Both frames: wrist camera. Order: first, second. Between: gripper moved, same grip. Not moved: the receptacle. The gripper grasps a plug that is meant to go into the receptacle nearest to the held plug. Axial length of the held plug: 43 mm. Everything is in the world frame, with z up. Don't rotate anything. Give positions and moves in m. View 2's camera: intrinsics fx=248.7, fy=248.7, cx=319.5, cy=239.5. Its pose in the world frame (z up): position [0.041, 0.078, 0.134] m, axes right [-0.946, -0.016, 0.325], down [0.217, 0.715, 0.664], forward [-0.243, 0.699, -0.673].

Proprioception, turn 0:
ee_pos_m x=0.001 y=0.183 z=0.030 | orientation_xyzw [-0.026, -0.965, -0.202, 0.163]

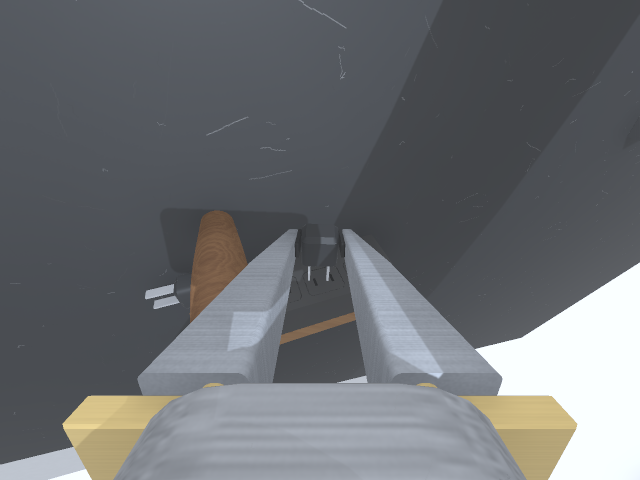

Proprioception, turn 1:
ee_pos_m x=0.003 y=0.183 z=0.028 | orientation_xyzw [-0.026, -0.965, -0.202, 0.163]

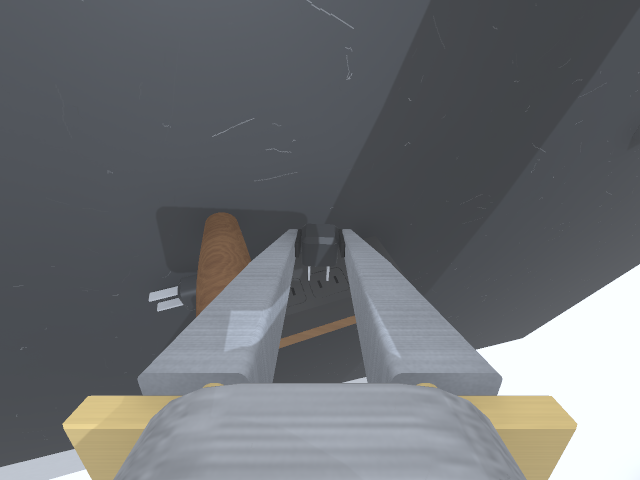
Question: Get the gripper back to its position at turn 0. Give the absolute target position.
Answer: x=0.001 y=0.183 z=0.030
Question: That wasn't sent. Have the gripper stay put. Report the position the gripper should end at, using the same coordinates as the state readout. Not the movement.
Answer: x=0.003 y=0.183 z=0.028
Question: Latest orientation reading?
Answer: [-0.026, -0.965, -0.202, 0.163]
